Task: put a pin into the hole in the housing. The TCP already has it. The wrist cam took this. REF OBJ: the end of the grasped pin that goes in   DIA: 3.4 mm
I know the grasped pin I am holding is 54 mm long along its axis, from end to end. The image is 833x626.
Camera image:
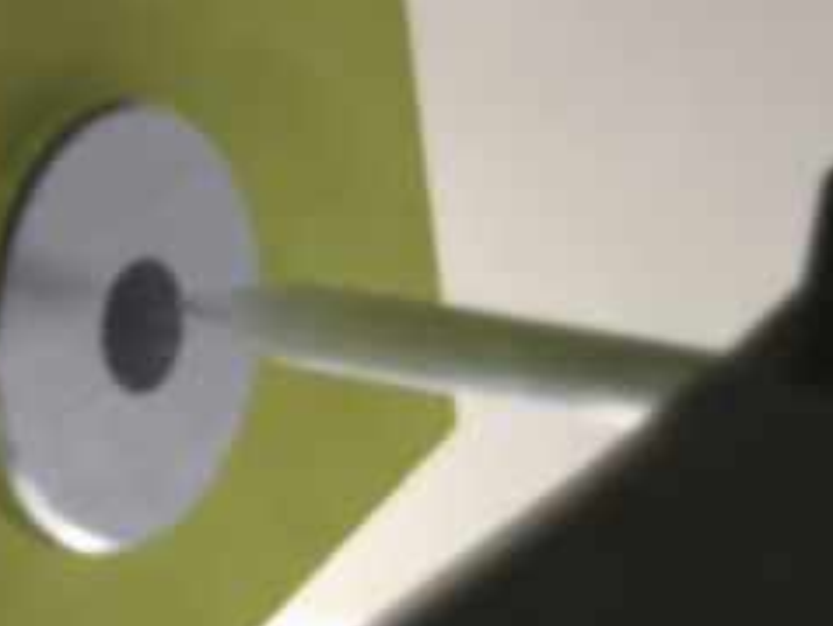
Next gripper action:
Tilt the pin's tail end 5.2° toward the top of the picture, pivoting on its tip. Move the pin 1.1 mm toward the bottom of the picture. Then slide it straight in.
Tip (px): (180, 301)
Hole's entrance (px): (144, 325)
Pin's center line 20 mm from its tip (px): (655, 384)
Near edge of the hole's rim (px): (101, 323)
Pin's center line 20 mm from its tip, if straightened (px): (661, 337)
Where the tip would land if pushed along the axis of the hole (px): (140, 298)
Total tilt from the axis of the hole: 5.2°
